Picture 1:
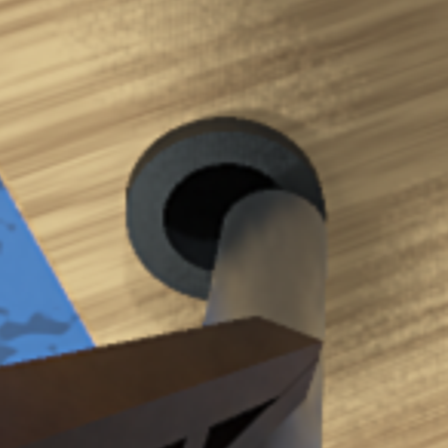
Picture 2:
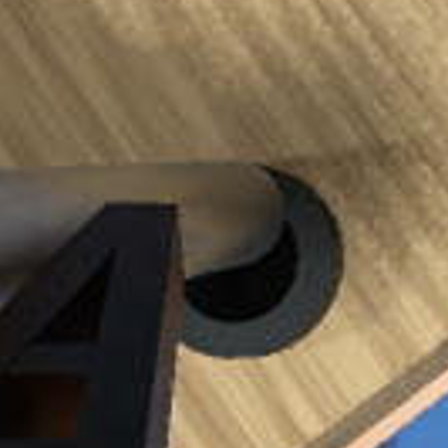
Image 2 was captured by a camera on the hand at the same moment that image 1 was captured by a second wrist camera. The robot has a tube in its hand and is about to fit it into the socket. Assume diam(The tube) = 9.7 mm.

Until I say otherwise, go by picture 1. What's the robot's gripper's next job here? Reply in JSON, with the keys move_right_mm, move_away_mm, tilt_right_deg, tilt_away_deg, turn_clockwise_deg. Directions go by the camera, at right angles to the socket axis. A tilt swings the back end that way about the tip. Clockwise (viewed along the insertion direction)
{"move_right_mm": -3.9, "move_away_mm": -1.6, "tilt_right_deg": 6, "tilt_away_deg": 3, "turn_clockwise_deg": 0}
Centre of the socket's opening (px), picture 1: (228, 219)
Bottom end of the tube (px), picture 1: (275, 236)
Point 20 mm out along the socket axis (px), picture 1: (239, 306)
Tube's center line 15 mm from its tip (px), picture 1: (268, 295)
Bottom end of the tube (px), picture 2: (232, 212)
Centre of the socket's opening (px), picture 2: (236, 259)
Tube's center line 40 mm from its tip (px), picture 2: (55, 237)
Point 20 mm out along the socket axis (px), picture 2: (165, 249)
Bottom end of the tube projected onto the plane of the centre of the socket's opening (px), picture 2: (238, 213)
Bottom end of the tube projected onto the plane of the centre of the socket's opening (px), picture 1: (273, 228)

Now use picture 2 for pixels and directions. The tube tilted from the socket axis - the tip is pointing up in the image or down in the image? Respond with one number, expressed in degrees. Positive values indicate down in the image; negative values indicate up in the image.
-6.4

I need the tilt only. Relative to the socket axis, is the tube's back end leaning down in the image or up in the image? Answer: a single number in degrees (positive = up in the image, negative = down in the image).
-6.4
